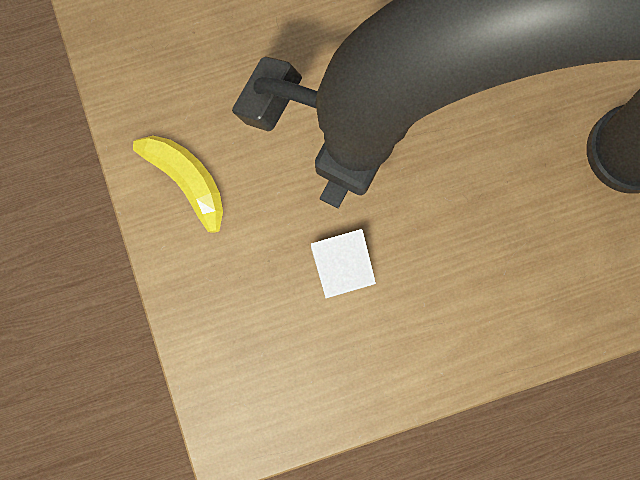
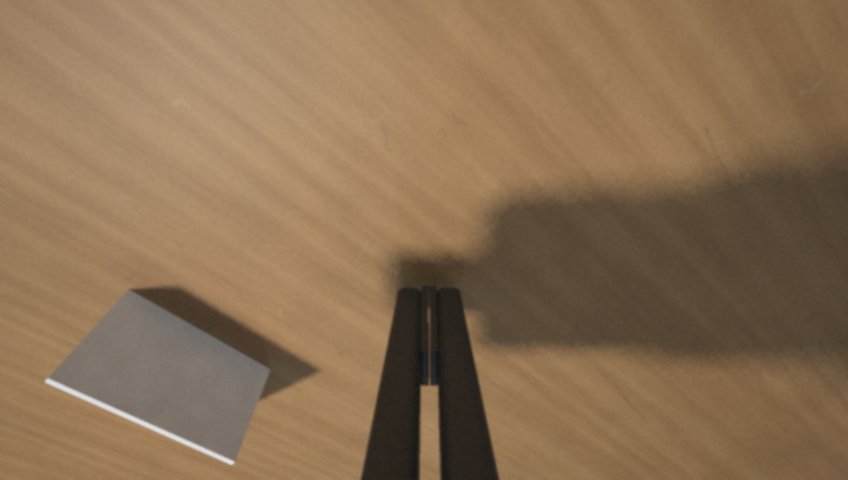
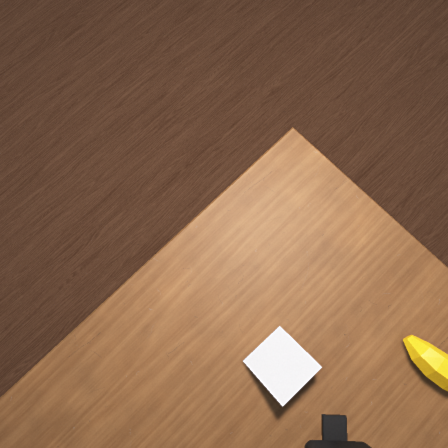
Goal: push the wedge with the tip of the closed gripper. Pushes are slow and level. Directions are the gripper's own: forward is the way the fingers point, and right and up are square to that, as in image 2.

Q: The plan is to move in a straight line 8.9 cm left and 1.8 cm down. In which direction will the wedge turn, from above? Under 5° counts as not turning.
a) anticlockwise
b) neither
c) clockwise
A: a
